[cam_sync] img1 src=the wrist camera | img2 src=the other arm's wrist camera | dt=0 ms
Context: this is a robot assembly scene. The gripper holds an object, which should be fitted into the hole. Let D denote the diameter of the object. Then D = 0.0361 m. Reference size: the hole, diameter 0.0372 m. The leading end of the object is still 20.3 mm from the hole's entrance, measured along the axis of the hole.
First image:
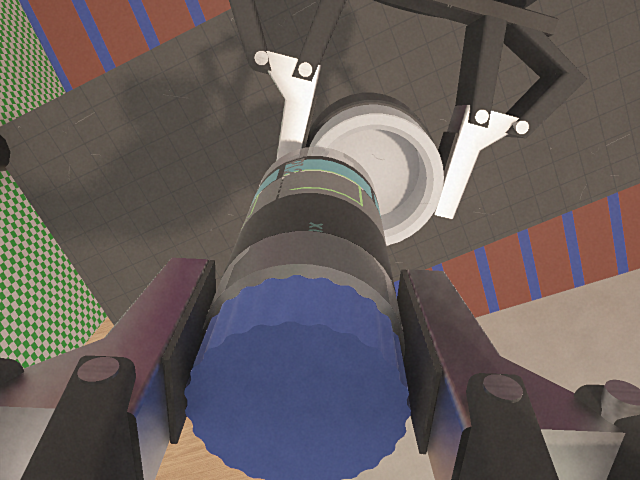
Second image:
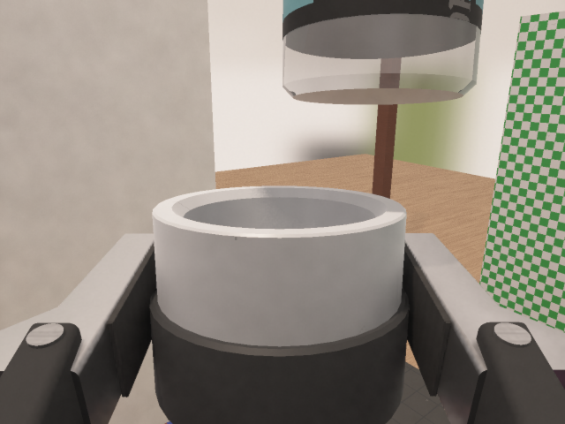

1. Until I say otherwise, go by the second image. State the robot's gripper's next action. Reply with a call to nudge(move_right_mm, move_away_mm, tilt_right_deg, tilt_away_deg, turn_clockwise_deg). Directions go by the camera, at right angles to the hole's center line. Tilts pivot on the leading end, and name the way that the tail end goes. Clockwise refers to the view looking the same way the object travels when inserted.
nudge(-18.0, -5.6, 0, -2, 0)
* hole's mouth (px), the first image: (373, 184)
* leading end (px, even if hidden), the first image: (317, 202)
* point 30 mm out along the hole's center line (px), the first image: (382, 218)
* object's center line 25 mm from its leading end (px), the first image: (313, 240)
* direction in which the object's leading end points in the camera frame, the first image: [0.03, -0.46, 0.89]
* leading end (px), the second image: (374, 98)
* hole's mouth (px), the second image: (279, 203)
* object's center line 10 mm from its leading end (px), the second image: (376, 44)
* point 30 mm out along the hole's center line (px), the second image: (279, 41)
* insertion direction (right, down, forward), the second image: [0.00, 0.98, 0.21]
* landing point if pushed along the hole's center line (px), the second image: (370, 200)
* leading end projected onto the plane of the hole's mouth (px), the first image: (318, 181)
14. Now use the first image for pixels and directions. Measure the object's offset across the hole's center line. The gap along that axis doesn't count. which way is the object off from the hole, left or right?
left
